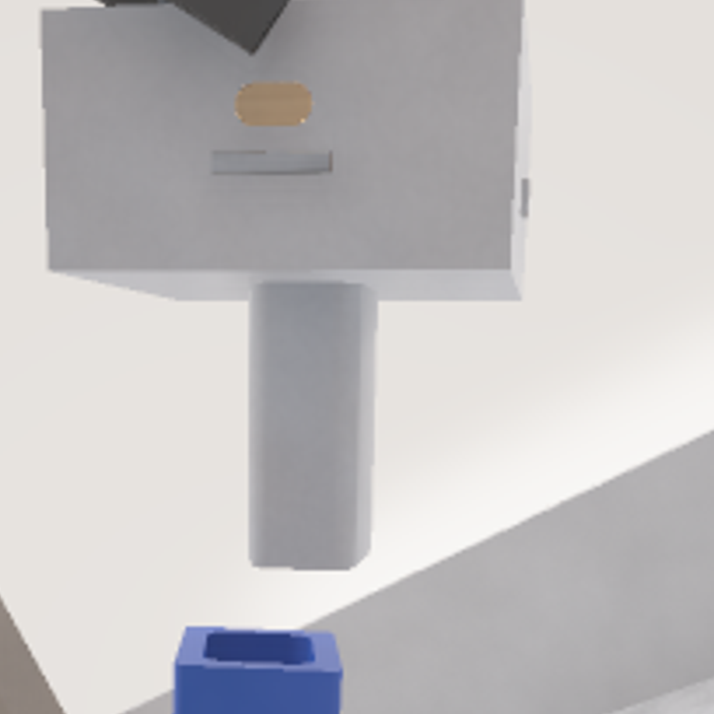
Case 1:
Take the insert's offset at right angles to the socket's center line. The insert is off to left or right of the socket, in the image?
Right
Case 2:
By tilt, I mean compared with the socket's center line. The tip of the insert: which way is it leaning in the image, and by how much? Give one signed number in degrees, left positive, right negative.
-2°
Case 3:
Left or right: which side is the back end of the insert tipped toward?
Left
